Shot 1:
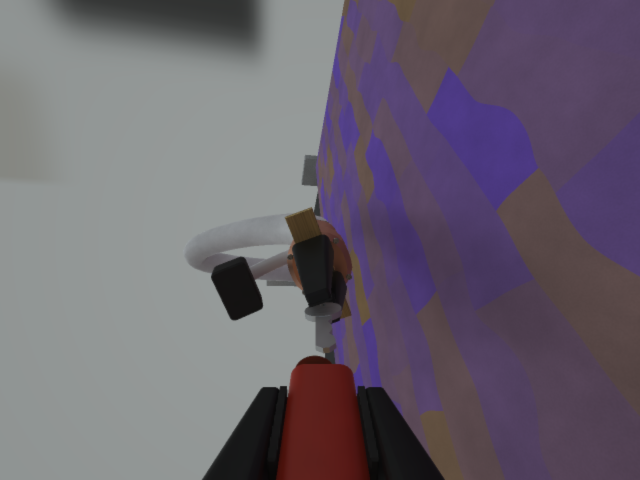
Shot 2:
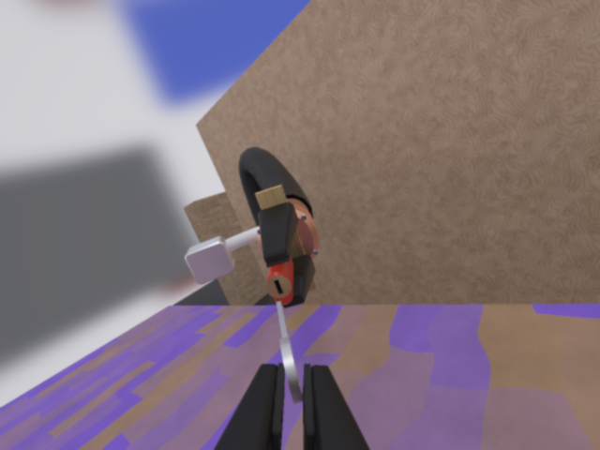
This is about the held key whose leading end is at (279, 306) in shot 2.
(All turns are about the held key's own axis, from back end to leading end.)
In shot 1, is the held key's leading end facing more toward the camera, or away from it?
Toward

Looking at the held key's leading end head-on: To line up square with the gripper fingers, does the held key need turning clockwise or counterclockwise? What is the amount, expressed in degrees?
Counterclockwise, 14.1°

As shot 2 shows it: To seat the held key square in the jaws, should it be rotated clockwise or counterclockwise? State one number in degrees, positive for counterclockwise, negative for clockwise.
-14.1

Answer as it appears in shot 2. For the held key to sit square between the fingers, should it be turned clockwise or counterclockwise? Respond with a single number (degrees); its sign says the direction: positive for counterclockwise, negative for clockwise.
-14.1

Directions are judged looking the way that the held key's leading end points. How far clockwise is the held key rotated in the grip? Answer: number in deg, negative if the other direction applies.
-14.1
